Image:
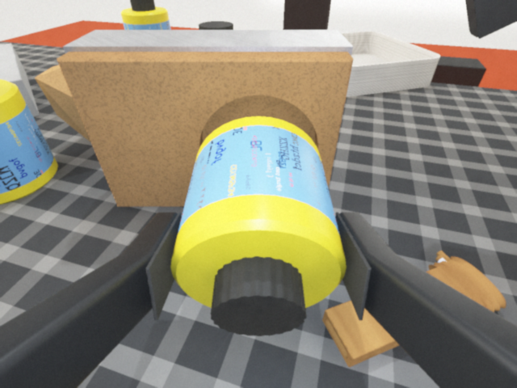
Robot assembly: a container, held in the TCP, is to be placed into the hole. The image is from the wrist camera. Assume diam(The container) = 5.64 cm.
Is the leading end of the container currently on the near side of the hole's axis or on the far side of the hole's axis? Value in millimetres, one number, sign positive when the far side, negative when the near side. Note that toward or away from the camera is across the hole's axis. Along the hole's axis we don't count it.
0
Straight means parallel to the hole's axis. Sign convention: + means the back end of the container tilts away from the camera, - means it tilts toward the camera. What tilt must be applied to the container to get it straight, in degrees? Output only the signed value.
-4
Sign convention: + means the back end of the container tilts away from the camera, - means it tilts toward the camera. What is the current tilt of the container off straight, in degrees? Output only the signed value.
+4
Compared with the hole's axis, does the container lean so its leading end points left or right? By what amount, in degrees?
0°
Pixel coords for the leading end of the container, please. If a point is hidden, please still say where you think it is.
(258, 169)
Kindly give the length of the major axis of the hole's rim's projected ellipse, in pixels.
119 px
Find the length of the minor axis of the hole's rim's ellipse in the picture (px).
102 px
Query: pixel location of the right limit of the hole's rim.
(317, 152)
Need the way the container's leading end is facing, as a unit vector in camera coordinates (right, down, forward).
[0.00, -0.70, 0.71]
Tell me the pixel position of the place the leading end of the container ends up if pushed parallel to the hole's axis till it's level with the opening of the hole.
(258, 153)
